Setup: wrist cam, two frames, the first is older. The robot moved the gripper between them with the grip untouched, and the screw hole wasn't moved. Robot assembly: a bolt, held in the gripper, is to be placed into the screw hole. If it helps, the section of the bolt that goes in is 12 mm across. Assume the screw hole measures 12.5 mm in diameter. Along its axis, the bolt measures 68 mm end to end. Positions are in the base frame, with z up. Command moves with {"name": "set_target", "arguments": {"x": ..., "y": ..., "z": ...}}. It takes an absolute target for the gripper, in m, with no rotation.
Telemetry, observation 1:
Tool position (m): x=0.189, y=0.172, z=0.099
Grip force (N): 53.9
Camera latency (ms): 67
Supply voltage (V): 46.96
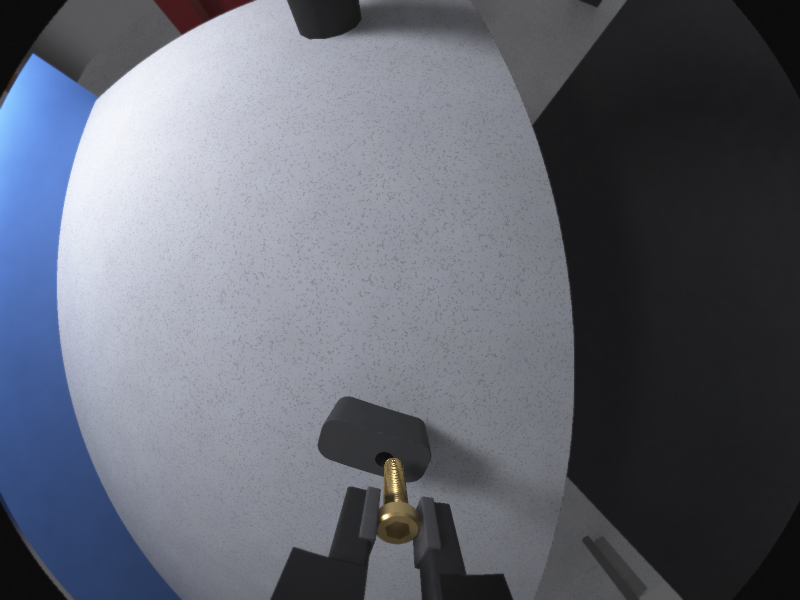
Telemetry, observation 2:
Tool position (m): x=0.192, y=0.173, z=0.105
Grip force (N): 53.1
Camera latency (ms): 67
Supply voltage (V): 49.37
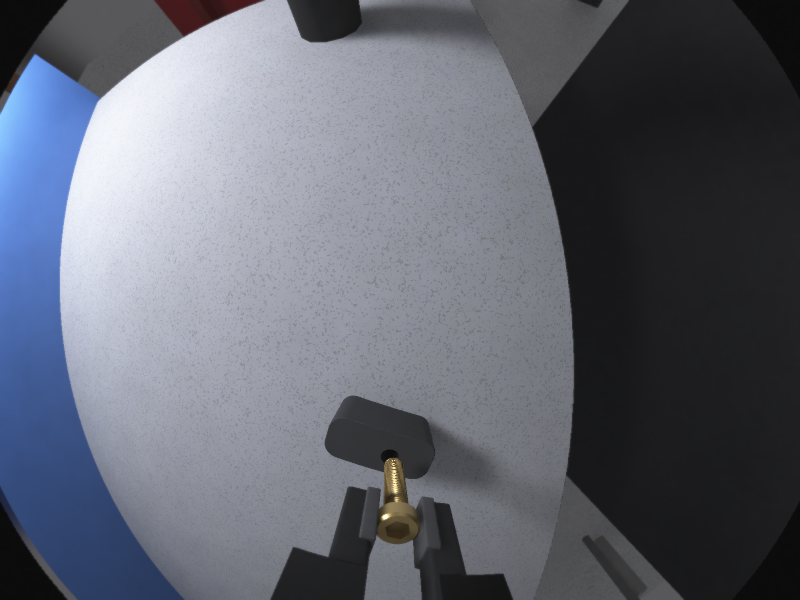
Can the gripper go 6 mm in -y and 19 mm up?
{"name": "set_target", "arguments": {"x": 0.192, "y": 0.167, "z": 0.124}}
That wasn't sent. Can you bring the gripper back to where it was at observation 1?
{"name": "set_target", "arguments": {"x": 0.189, "y": 0.172, "z": 0.099}}
